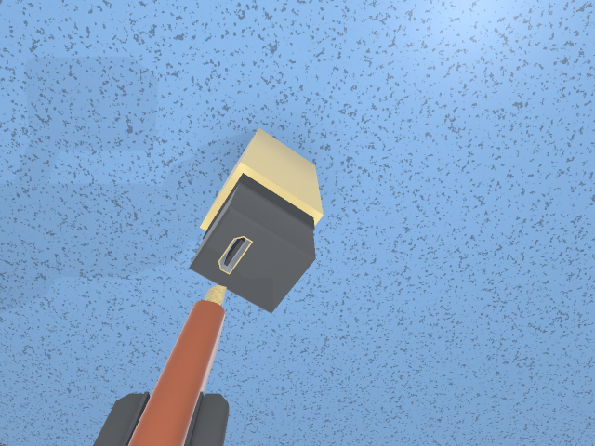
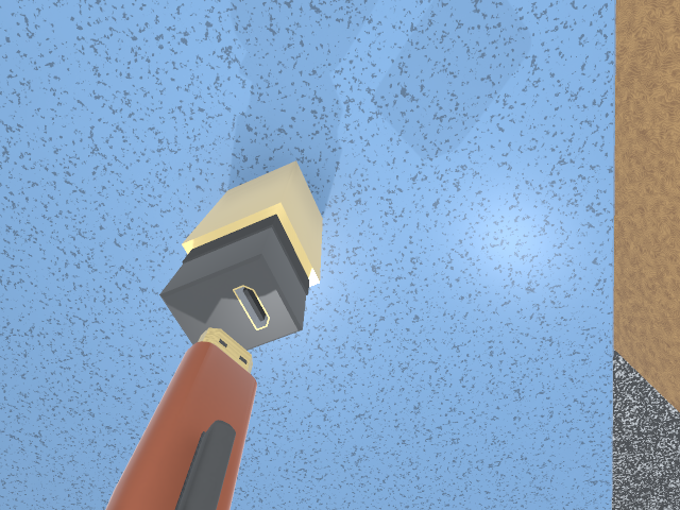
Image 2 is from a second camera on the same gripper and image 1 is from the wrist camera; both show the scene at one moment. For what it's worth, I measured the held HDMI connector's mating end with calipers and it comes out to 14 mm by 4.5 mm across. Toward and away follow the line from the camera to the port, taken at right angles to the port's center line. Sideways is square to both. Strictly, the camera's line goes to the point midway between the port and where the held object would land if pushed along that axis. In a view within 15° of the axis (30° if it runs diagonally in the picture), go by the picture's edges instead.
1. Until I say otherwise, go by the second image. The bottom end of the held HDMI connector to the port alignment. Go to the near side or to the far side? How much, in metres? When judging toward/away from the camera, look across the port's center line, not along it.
0.002 m to the far side
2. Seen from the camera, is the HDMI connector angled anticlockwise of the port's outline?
Yes
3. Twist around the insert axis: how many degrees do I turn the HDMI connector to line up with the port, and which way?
19.5°, clockwise
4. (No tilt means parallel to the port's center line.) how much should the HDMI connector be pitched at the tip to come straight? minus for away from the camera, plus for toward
+2.0°
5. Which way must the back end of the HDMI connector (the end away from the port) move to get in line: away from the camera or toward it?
Away from the camera
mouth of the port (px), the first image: (233, 254)
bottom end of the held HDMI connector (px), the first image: (214, 305)
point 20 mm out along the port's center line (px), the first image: (222, 288)
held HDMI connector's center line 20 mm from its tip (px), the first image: (193, 359)
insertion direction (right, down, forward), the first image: [0.01, -0.42, 0.91]
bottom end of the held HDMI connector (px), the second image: (230, 346)
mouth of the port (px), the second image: (253, 307)
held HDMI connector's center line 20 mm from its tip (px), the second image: (209, 404)
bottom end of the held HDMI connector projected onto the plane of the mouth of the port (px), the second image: (247, 298)
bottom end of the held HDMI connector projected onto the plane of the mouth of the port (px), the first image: (228, 261)
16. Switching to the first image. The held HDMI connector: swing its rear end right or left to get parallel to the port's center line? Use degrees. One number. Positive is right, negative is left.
1.8
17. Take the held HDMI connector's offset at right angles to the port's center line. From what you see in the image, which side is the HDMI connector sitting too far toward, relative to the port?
The left
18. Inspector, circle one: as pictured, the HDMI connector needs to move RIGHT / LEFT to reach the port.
Right
